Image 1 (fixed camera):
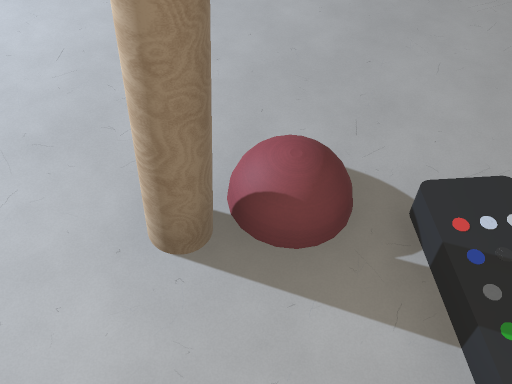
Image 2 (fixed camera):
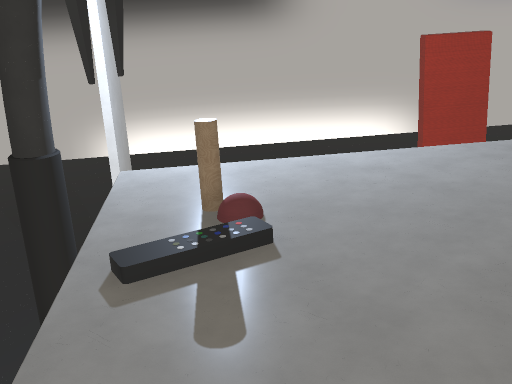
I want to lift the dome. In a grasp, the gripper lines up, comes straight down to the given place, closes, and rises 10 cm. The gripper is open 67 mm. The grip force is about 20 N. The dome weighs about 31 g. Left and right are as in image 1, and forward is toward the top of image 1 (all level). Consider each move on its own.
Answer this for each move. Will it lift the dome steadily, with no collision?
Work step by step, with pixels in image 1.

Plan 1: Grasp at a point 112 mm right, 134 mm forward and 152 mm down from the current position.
Open fingertips: (250, 121) and (374, 189)
Their height above the table: 20 mm
Way in: clear.
The fingers overlap it by 8 mm from their tips.
They meet a corner or a slope.
That's too steep for friction to hold.
Answer: No.

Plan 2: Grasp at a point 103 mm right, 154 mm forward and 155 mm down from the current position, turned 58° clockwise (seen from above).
Open fingertips: (283, 179) and (291, 85)
Their height above the table: 17 mm
Way in: a finger hits the dome at (290, 160).
Answer: No.
